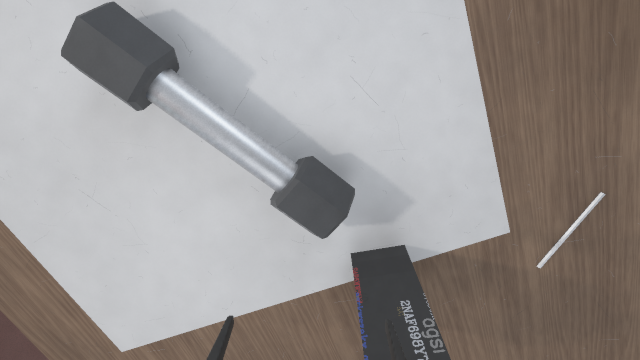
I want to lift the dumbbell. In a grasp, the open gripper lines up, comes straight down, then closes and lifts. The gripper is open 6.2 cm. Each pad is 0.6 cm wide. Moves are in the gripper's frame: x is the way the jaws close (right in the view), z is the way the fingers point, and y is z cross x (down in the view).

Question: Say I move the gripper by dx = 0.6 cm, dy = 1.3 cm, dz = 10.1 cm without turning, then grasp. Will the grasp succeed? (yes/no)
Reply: no

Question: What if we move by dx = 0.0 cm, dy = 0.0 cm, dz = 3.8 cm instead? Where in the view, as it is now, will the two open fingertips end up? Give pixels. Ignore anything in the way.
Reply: (252, 261) and (372, 263)
